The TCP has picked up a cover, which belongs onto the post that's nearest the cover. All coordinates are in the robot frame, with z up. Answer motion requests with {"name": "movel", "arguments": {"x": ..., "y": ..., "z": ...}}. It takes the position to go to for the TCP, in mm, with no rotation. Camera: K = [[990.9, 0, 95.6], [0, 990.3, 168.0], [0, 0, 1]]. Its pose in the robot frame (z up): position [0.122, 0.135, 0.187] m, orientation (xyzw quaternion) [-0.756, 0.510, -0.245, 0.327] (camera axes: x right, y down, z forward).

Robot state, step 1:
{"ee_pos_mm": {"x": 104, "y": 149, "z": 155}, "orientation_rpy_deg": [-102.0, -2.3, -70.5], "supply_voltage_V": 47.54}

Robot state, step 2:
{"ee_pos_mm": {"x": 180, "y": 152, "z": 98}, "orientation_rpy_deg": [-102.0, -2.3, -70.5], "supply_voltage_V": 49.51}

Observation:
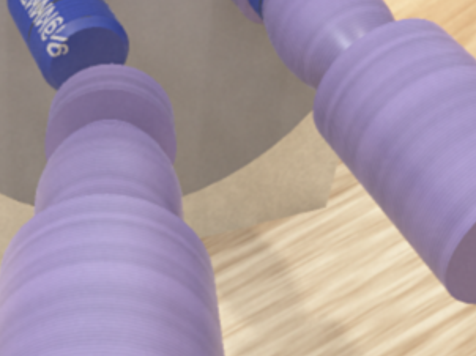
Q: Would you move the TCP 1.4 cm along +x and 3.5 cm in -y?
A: {"name": "movel", "arguments": {"x": 194, "y": 117, "z": 98}}
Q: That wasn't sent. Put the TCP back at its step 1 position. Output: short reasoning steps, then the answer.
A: Now at {"x": 180, "y": 152, "z": 98}
Move by {"x": -76, "y": -3, "z": 57}
x: 180 - 76 = 104
y: 152 - 3 = 149
z: 98 + 57 = 155
Final answer: {"name": "movel", "arguments": {"x": 104, "y": 149, "z": 155}}
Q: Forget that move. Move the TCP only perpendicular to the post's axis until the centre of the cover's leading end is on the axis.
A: {"name": "movel", "arguments": {"x": 181, "y": 151, "z": 100}}
